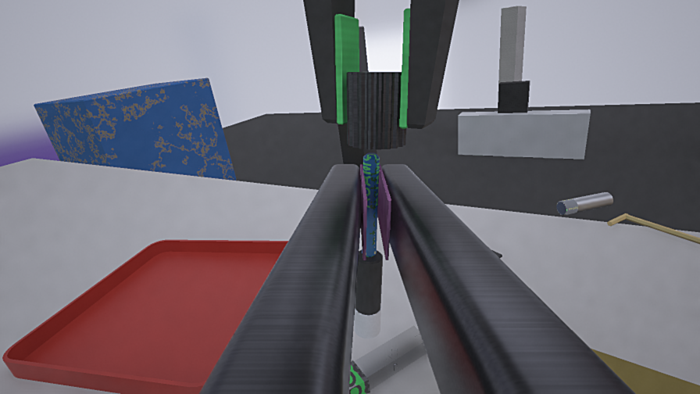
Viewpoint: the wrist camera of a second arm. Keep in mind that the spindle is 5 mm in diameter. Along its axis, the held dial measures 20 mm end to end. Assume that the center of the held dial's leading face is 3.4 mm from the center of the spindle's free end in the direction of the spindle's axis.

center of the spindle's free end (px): [371, 153]
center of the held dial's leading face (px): [376, 143]
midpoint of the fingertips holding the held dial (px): [377, 123]
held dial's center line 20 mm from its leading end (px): [377, 73]
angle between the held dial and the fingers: 0°
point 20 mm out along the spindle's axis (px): [373, 85]
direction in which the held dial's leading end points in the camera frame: [0.01, 0.94, 0.34]
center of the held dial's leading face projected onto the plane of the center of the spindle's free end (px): [376, 154]
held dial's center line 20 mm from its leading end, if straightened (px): [378, 73]
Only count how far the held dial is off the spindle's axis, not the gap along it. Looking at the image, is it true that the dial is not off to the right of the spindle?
No
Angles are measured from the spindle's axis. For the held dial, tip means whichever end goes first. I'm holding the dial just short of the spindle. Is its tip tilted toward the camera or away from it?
Toward the camera.
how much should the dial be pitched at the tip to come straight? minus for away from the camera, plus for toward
-3°
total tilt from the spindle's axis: 3°
